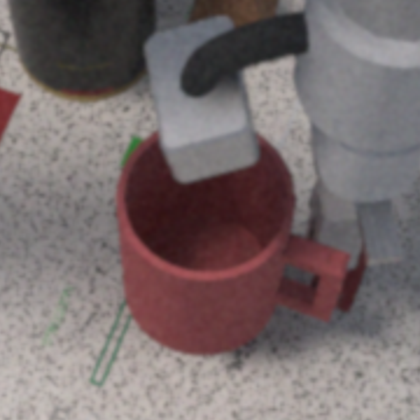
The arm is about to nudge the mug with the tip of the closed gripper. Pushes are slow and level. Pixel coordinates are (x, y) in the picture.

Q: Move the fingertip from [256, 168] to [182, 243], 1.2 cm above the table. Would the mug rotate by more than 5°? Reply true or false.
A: true
